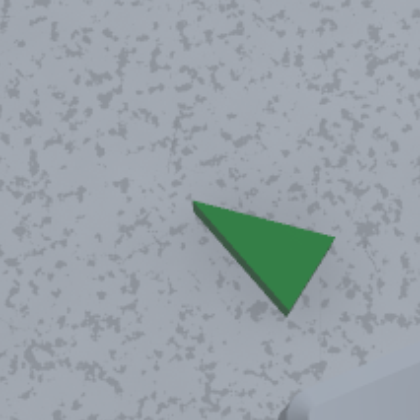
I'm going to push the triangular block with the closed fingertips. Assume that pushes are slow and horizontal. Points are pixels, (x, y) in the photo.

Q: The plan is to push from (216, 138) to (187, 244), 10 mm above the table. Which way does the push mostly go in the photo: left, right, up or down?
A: down

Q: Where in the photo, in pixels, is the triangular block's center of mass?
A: (270, 254)

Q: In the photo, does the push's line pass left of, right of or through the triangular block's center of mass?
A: Left of it

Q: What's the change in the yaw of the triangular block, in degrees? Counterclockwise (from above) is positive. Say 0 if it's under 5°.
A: 43
